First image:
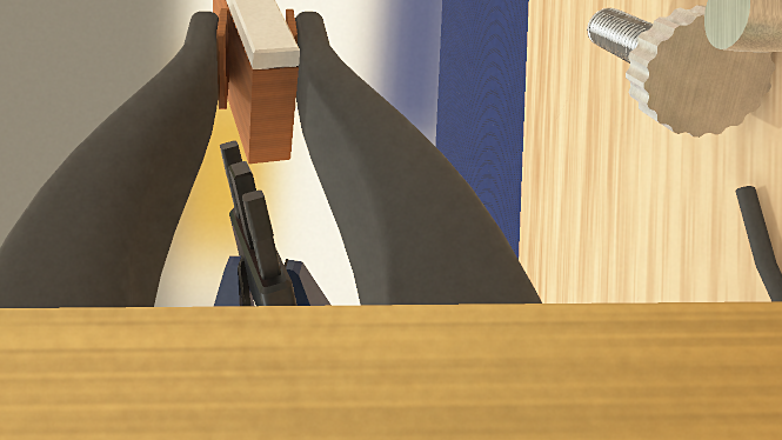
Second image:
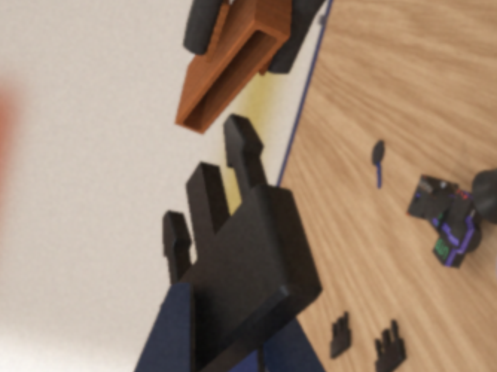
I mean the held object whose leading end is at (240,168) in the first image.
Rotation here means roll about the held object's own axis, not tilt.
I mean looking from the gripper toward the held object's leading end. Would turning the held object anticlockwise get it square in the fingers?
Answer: yes
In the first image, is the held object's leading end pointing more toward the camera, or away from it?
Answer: toward
